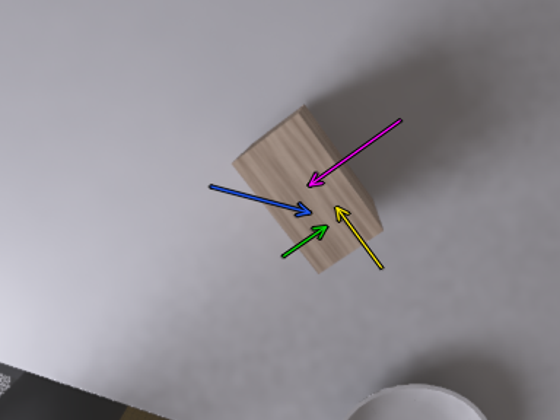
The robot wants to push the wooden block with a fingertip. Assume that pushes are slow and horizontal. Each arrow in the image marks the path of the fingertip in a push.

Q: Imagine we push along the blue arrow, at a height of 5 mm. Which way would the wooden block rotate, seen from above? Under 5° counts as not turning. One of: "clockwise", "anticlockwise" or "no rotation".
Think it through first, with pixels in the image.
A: The push goes from (211, 186) to (309, 212).
In the image, it goes mostly right.
The center of mass is at (311, 183). Projected to the push's height, it's at (312, 174).
The push's line passes below the center of mass.
Pushing right, below the center of mass, turns it counterclockwise.
Answer: anticlockwise
